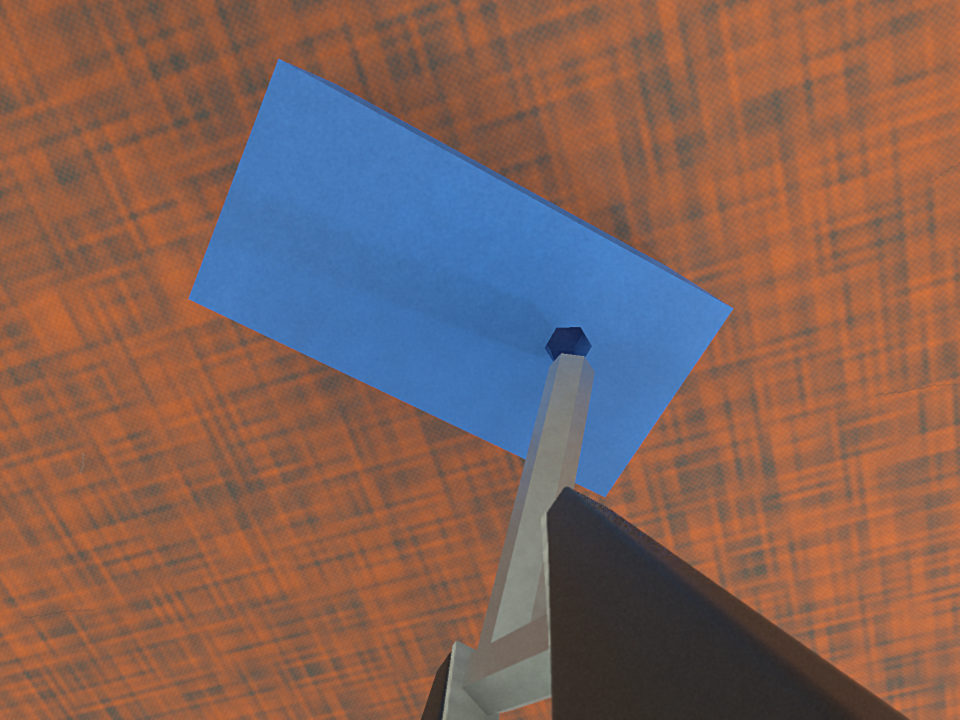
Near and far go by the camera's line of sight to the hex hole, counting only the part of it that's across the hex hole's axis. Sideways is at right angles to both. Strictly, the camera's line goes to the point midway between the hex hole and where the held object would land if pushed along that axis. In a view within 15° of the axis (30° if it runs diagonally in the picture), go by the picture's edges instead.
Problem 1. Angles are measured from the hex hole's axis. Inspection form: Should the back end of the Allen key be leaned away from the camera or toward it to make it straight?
The back end should be leaned 18° toward the camera.

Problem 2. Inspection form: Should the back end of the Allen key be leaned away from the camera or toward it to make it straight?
The back end should be leaned 18° toward the camera.

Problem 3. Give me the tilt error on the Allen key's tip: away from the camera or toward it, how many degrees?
Toward the camera, 18°

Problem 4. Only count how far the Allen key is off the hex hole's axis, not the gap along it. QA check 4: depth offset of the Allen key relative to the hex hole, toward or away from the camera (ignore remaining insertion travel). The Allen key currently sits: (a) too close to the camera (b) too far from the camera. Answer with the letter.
b

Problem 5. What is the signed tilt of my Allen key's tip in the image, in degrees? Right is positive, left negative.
24°

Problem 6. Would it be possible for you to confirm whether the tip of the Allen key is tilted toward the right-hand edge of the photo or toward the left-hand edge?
It is tilted toward the right-hand edge.

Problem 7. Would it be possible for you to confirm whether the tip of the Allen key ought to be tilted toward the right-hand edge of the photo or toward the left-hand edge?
It ought to be tilted toward the left-hand edge.
